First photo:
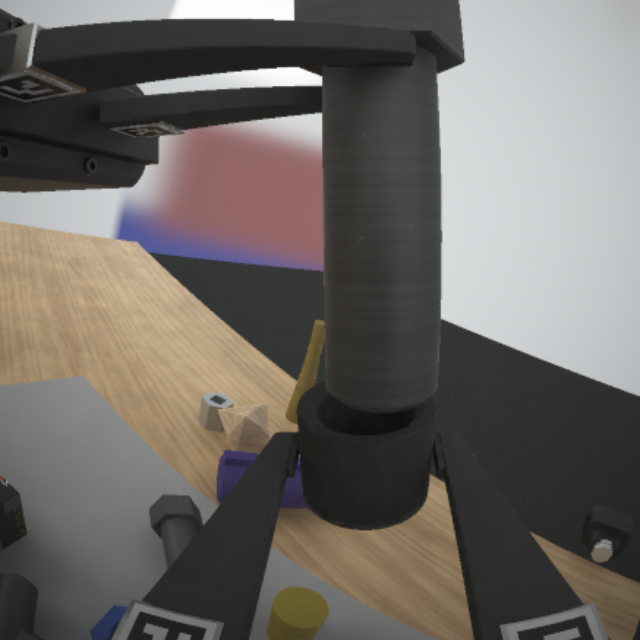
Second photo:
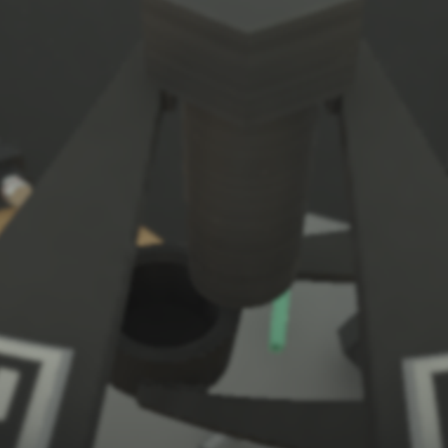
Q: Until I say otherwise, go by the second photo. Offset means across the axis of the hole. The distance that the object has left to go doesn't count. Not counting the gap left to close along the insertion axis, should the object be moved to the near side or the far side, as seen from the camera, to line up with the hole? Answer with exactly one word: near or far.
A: near
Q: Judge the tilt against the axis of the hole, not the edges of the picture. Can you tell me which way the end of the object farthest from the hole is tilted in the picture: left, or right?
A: Left
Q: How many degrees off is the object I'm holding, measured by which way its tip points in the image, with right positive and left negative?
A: 4°
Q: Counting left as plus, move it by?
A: 15.8 mm
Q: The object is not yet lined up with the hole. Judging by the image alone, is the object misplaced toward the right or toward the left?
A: Toward the right
